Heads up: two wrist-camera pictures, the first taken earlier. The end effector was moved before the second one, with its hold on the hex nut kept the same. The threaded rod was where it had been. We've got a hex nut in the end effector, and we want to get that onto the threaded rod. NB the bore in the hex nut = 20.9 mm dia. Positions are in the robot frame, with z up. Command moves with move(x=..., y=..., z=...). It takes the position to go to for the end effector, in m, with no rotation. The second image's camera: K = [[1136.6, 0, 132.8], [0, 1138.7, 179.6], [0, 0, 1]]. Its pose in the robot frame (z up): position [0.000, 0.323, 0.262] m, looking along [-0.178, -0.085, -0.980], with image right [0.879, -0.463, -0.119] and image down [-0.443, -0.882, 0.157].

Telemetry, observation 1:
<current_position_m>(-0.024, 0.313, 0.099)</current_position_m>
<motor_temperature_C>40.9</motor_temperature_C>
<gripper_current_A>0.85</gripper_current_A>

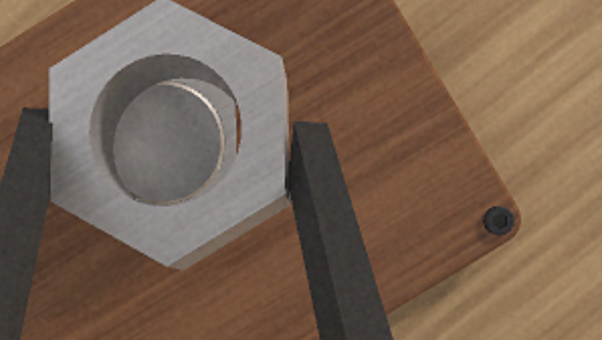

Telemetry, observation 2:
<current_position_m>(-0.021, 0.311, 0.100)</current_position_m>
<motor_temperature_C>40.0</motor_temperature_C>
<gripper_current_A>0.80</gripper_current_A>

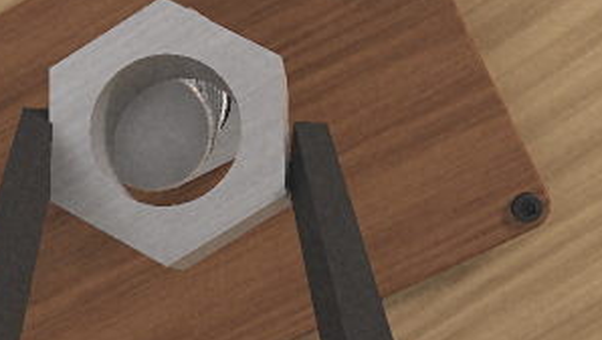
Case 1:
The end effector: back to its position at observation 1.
move(x=-0.024, y=0.313, z=0.099)
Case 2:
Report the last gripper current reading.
0.80 A
